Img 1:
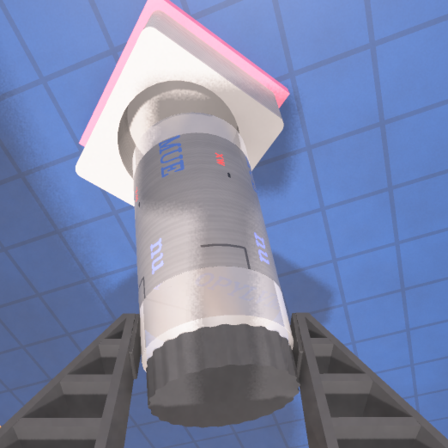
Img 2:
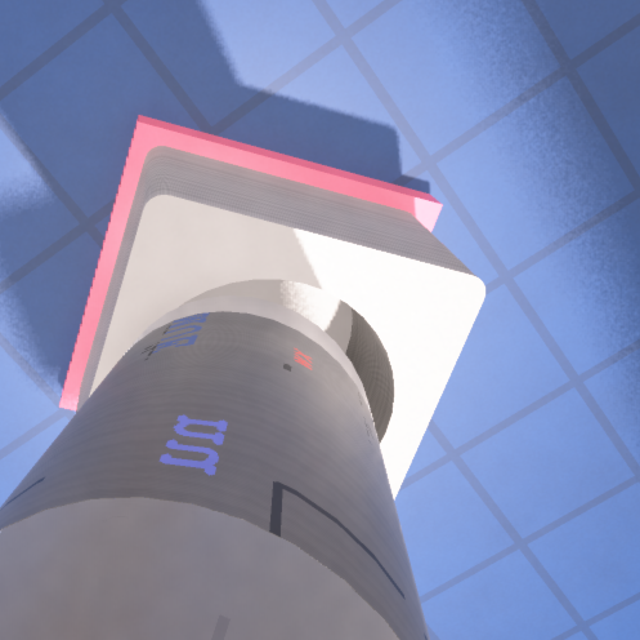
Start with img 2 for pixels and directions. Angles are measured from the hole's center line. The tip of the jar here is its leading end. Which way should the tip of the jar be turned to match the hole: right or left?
Left

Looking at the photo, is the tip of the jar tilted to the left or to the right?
To the right.

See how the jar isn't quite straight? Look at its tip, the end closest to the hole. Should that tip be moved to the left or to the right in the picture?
Left

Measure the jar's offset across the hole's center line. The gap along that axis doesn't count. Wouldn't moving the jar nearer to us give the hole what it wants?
No

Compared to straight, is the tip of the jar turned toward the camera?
No

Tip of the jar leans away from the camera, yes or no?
Yes

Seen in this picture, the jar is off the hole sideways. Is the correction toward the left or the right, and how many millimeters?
Toward the right, 4.9 mm

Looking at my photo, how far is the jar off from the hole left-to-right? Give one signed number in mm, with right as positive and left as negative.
-4.9 mm

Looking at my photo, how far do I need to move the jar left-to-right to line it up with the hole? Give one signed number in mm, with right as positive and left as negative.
+4.9 mm
